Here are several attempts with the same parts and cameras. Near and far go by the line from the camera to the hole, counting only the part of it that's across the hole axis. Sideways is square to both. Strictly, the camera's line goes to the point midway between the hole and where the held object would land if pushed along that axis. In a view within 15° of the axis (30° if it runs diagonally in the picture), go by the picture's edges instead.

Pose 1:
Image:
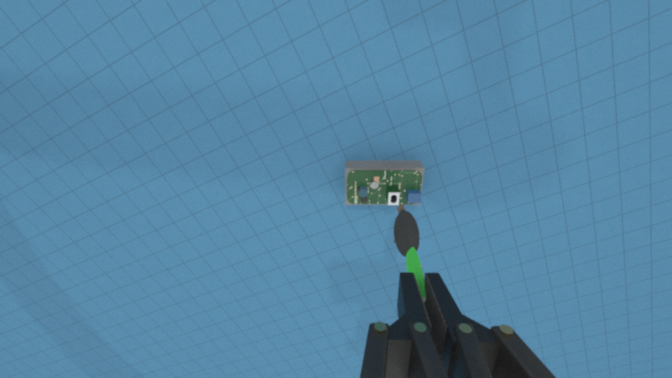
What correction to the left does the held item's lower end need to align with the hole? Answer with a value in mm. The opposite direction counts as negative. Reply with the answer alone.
3.2

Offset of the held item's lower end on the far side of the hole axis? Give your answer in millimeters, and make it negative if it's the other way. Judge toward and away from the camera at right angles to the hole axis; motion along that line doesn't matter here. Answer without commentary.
-0.4
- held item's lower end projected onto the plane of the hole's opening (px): (397, 197)

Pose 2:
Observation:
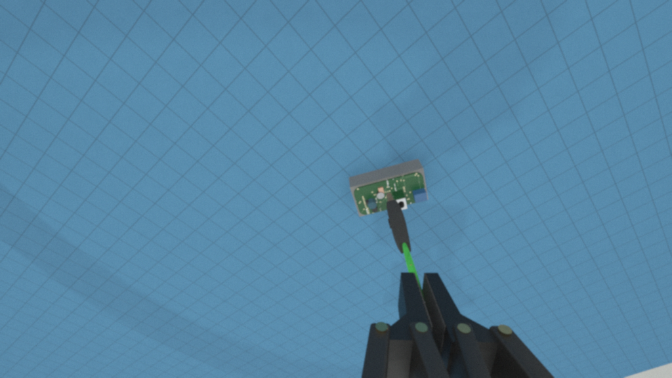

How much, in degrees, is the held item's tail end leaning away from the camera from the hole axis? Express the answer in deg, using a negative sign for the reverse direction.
0

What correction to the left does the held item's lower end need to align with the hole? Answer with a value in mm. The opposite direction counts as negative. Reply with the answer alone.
-6.8

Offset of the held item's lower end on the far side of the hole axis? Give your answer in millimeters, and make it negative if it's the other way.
-30.2
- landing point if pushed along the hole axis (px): (383, 178)

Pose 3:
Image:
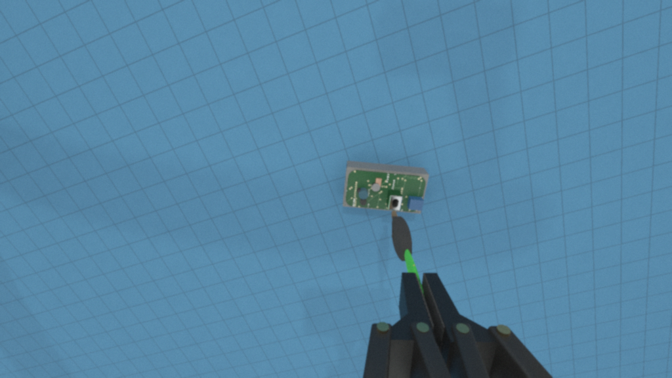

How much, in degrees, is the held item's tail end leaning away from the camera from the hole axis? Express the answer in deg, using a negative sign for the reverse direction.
0

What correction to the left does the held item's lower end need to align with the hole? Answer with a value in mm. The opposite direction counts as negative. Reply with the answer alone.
-3.7

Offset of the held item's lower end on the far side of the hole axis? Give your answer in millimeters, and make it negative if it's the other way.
7.2
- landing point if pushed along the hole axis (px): (393, 212)

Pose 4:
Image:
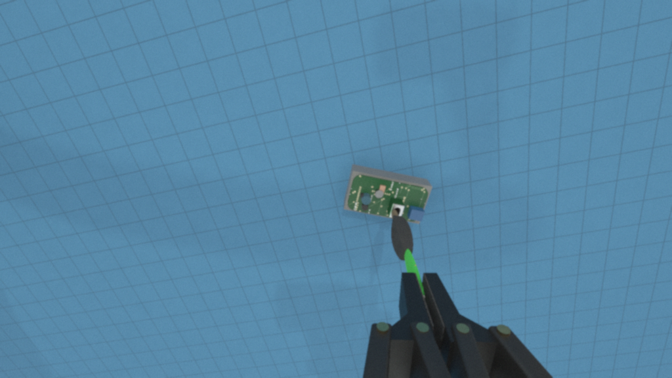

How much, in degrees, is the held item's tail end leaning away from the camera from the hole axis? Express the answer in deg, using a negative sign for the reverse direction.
0

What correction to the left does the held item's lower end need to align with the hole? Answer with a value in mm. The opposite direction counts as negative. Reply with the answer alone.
-2.5
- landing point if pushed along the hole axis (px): (393, 212)

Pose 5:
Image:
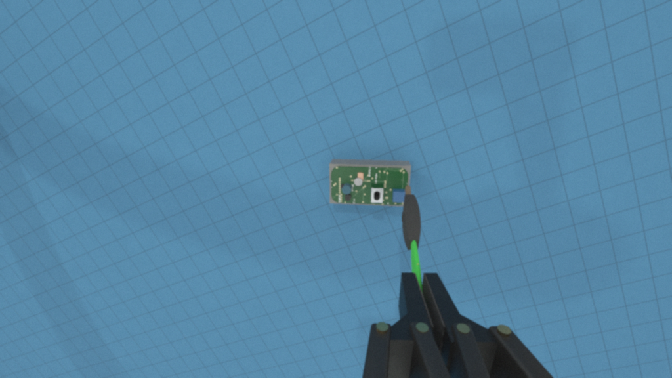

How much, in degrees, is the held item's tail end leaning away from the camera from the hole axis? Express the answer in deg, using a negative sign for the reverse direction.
19

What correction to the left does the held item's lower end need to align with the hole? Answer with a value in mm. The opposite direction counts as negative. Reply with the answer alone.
22.9

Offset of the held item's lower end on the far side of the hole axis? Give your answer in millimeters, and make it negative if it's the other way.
-5.0
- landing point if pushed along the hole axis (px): (406, 185)

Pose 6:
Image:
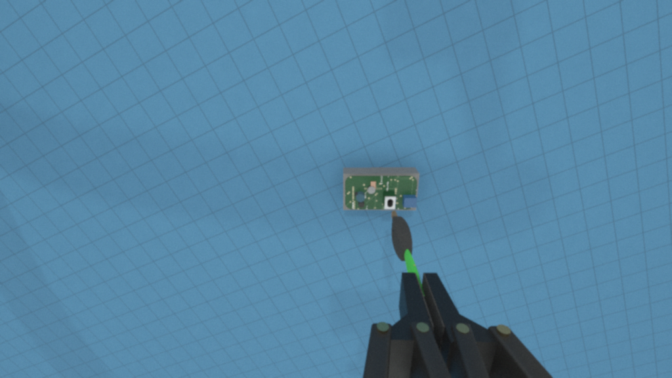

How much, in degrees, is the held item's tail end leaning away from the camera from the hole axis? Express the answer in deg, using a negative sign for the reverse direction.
0

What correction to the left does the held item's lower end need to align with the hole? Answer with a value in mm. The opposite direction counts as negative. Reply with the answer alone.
0.0

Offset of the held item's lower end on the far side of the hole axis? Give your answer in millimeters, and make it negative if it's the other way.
0.0
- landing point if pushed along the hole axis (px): (390, 203)

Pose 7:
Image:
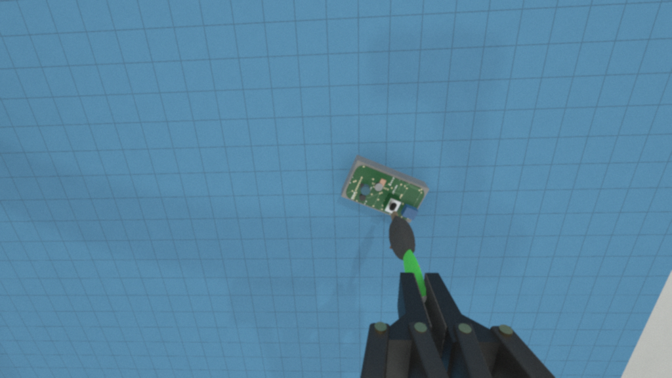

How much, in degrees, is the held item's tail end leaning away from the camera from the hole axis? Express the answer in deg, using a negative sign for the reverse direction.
0

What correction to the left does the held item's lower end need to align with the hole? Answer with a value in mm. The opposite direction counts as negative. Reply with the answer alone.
-1.2

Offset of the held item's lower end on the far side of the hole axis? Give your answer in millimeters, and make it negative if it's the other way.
1.3
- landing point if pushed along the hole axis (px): (391, 208)

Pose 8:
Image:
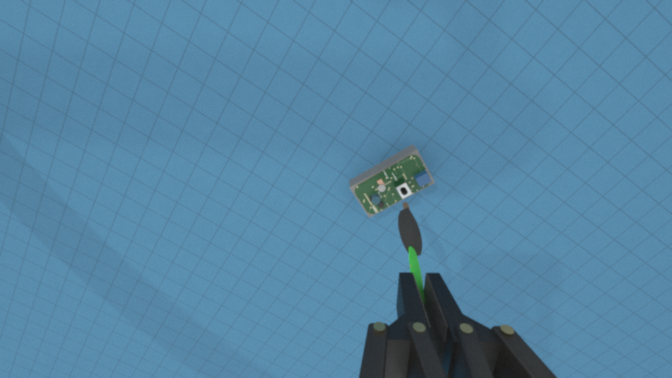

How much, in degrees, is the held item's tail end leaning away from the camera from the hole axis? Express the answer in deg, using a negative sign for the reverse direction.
2

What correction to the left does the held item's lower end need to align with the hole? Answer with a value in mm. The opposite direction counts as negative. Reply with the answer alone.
-2.9

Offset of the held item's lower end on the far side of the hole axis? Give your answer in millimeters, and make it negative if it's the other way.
1.8
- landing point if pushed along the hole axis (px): (401, 194)
